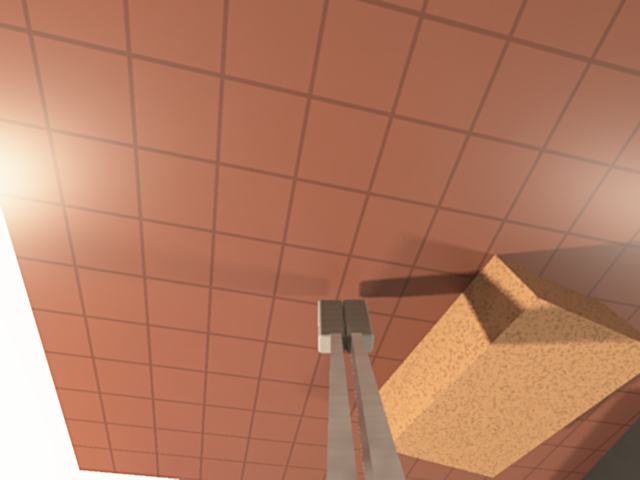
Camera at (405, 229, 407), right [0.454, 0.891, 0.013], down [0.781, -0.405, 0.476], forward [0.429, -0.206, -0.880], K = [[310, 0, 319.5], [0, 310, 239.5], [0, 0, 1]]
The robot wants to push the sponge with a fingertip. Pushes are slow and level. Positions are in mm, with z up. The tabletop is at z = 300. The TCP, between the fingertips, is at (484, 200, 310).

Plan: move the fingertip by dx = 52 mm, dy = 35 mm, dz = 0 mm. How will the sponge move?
It slides along with almost no turn.
